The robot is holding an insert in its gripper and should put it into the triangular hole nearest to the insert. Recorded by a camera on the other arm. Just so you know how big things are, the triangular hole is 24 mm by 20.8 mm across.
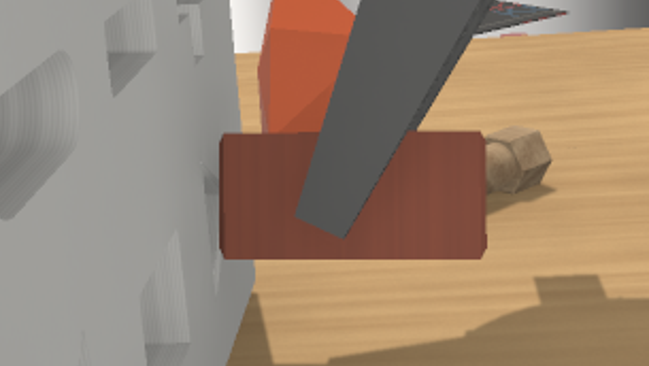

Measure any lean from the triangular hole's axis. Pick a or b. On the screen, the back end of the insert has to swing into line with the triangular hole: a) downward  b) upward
b

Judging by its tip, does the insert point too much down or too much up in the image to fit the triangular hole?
up

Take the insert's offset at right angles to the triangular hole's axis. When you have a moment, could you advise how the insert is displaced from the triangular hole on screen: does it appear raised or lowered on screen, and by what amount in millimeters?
Raised, 4.1 mm

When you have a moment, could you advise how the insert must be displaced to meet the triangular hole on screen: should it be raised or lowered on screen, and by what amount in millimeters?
Lowered, 4.1 mm

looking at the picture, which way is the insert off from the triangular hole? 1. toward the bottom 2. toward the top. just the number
2
